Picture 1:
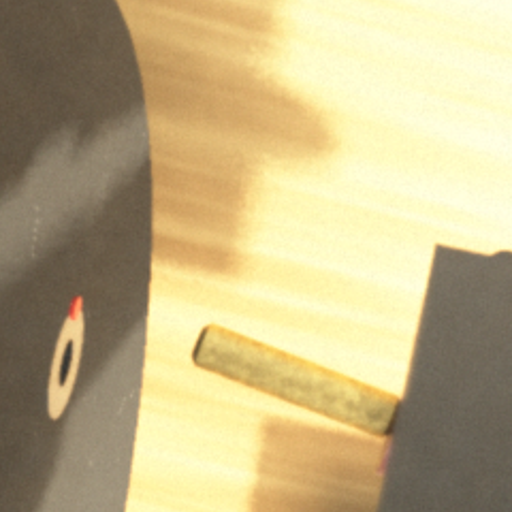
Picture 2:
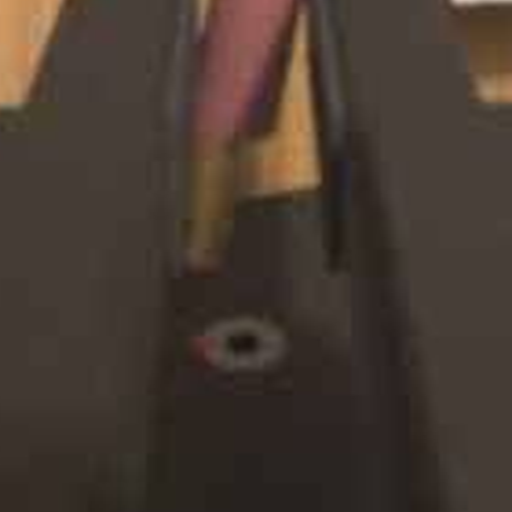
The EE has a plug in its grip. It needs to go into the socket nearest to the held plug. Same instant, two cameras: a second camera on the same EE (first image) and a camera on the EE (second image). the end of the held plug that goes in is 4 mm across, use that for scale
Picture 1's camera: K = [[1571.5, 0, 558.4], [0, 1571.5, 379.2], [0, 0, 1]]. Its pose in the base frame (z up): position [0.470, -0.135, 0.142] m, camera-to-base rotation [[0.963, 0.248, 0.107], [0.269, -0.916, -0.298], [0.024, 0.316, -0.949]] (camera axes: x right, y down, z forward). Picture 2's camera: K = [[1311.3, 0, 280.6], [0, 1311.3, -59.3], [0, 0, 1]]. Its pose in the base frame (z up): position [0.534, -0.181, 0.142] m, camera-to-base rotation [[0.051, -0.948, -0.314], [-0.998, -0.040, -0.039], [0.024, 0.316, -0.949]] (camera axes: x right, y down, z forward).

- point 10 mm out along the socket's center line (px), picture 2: (242, 267)
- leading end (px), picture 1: (197, 341)
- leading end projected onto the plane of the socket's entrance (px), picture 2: (206, 343)
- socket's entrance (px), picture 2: (243, 343)
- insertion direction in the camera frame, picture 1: [-0.98, -0.20, -0.09]
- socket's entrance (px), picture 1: (65, 362)
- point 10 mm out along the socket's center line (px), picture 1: (183, 386)
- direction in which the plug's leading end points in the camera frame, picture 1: [-0.92, -0.37, -0.14]

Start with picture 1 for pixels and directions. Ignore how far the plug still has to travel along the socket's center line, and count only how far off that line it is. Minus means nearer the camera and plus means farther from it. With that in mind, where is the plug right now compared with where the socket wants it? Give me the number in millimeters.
-1 mm
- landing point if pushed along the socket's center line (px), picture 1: (72, 316)
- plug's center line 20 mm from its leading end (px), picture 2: (236, 102)

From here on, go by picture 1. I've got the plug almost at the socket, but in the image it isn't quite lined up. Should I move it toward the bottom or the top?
bottom

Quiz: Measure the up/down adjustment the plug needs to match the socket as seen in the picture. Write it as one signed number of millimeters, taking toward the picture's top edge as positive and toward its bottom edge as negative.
-4 mm

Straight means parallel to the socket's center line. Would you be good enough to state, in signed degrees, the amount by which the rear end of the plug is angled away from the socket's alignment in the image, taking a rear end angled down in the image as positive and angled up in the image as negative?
+10°
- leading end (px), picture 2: (204, 263)
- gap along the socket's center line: 10 mm
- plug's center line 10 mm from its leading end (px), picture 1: (308, 385)
